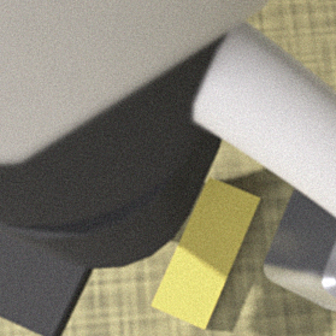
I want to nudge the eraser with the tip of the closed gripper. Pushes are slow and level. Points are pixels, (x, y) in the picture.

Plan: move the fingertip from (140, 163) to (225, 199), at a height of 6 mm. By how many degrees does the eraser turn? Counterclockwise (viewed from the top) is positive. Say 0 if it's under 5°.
-26
